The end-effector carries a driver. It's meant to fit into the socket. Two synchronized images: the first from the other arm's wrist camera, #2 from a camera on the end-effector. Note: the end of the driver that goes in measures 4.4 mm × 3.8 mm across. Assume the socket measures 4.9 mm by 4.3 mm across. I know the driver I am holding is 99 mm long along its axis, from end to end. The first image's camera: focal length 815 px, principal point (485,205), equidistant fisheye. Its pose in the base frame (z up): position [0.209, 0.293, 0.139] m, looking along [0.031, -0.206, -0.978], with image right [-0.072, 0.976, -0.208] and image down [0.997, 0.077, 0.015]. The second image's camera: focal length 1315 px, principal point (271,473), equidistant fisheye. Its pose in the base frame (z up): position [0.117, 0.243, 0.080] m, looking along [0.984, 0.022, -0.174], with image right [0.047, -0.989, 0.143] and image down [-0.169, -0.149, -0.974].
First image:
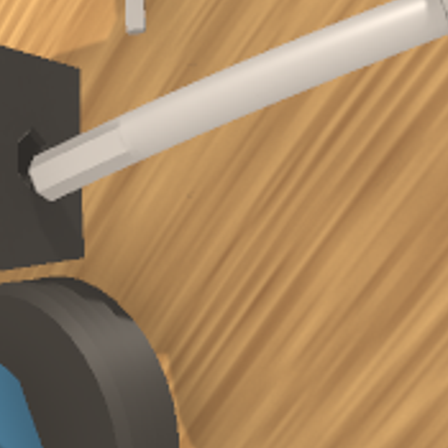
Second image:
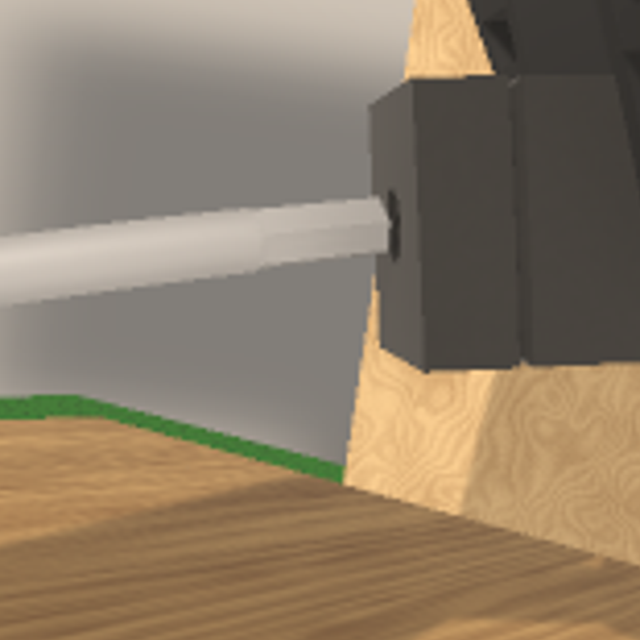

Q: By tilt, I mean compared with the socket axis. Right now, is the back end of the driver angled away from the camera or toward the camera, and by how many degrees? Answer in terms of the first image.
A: Away from the camera, 5 degrees

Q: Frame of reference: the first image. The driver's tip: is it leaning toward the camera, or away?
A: toward

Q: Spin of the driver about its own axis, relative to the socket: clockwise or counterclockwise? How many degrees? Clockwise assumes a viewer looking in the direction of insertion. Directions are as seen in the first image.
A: Counterclockwise, 8 deg

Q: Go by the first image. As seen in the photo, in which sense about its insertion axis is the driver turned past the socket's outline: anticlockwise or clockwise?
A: anticlockwise

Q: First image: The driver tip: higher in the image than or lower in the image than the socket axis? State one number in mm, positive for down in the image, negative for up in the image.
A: 2.0

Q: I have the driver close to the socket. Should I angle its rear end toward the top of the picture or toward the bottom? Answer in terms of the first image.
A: Bottom

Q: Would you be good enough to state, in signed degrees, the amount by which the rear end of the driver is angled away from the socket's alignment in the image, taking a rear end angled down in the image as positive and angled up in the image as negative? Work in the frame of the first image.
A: -19°
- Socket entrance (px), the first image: (33,159)
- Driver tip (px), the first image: (40,180)
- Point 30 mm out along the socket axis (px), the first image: (348,138)
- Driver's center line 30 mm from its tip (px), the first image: (338,49)
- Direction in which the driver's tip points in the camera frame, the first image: [-0.93, 0.37, -0.04]
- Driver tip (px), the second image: (379,226)
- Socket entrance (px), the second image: (393,225)
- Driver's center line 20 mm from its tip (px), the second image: (109,257)
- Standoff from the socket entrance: 0.7 mm
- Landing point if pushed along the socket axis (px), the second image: (389,225)
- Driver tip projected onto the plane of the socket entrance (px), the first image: (33,180)

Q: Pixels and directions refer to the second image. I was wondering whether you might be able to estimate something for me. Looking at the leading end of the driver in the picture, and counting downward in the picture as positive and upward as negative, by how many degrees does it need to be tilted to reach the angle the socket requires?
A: +3°

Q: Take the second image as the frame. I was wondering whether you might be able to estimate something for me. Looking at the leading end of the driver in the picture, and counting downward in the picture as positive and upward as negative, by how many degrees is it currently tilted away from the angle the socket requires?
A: -3°

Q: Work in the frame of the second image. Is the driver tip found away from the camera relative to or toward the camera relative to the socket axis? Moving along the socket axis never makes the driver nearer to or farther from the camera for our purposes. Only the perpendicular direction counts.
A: Away

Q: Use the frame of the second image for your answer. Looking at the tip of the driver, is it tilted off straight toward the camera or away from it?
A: Away
